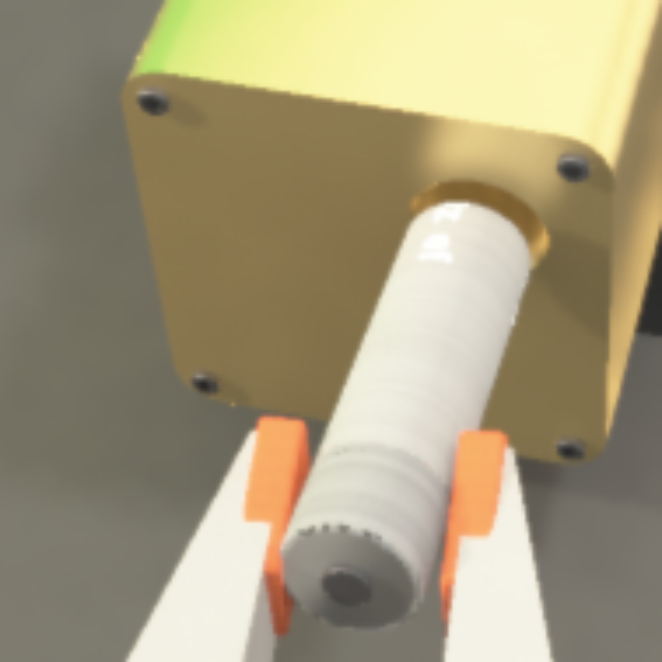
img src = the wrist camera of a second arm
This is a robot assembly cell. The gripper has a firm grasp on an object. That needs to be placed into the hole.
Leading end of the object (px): (468, 252)
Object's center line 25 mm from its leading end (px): (426, 366)
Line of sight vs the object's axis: 40 degrees
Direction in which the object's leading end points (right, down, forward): [0.22, -0.59, 0.77]
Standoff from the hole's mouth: 4.9 mm
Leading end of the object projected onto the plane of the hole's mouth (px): (476, 227)
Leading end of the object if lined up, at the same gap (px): (470, 255)

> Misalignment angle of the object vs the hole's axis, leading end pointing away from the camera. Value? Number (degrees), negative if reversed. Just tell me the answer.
+11

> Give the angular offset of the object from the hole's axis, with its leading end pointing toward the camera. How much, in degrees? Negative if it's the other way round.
-11
